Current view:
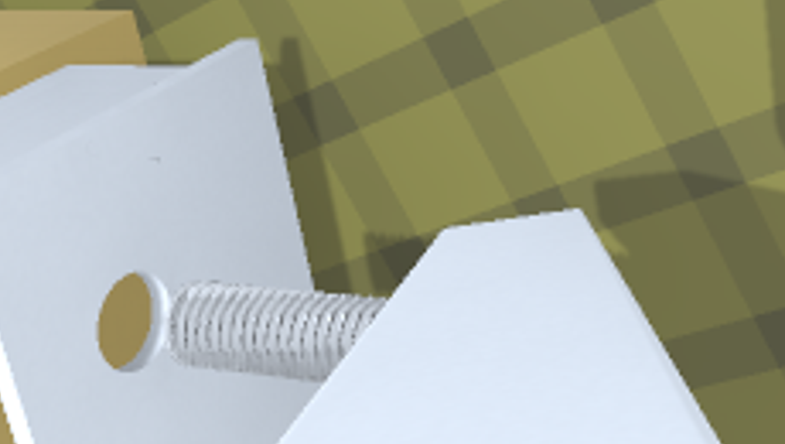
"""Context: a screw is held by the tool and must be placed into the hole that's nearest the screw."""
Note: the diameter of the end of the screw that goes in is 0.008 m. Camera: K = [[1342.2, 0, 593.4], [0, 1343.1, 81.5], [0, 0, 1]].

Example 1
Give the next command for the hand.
Move the screw 0.6 mm down in the image and 0.6 mm closer to the camera. Then slide it straight in.
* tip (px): (190, 322)
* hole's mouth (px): (135, 321)
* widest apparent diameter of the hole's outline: 103 px
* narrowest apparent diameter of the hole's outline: 70 px
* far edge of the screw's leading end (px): (217, 326)
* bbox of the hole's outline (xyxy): [97, 271, 170, 372]
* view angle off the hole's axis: 48°
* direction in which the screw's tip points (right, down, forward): [-0.91, -0.01, 0.42]
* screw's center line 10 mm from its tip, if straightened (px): (278, 333)
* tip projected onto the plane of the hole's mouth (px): (140, 316)
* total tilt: 1°
